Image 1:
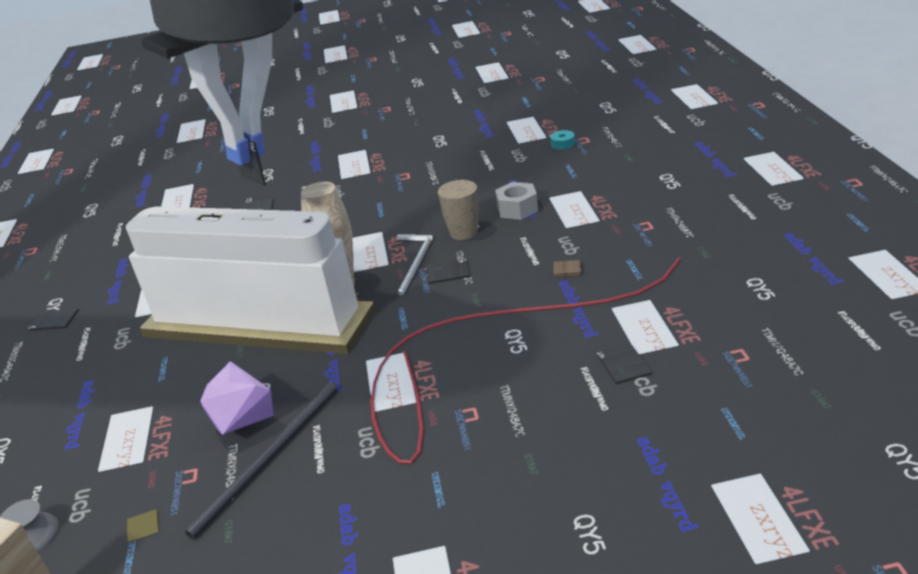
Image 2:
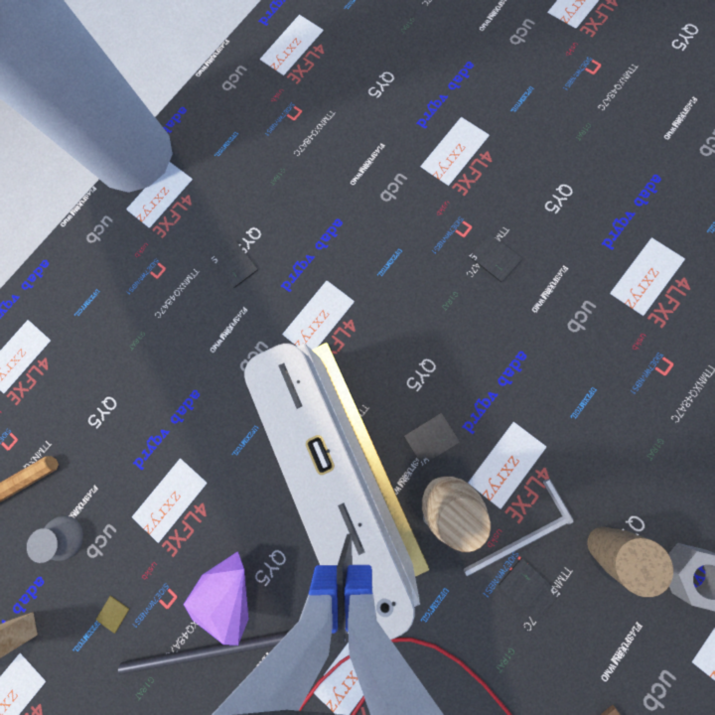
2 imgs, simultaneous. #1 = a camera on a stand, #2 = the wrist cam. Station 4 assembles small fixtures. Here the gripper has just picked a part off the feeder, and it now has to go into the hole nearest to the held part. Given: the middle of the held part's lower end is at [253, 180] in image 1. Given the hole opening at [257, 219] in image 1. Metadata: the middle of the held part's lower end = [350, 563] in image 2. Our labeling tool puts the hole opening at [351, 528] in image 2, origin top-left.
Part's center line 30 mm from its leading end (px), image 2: [341, 602]
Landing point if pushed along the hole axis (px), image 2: [355, 541]

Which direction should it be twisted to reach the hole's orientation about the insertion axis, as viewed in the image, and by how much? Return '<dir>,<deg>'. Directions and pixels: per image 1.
counterclockwise,23

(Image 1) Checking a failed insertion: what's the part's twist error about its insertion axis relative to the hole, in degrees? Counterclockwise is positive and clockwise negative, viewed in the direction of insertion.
-23°

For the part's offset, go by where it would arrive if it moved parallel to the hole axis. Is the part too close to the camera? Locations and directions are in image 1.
Yes.

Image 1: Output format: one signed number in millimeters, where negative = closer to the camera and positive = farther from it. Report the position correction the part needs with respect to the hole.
3.8
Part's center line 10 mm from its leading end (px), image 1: [250, 167]
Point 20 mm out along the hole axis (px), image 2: [347, 541]
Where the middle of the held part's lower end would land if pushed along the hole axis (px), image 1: [265, 219]
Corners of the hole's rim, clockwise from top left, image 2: [337, 505], [344, 502], [365, 552], [358, 555]
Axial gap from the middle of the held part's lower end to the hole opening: 30.1 mm

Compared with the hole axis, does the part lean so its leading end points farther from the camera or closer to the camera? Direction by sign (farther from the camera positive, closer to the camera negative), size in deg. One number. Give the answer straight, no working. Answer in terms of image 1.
3

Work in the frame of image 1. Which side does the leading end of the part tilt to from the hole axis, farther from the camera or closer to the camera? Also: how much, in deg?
Farther, 3°
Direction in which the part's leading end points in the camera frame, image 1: [0.10, 0.80, 0.59]

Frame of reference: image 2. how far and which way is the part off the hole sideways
3.6 mm right

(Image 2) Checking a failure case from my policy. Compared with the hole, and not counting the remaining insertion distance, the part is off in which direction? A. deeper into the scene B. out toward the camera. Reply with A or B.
A
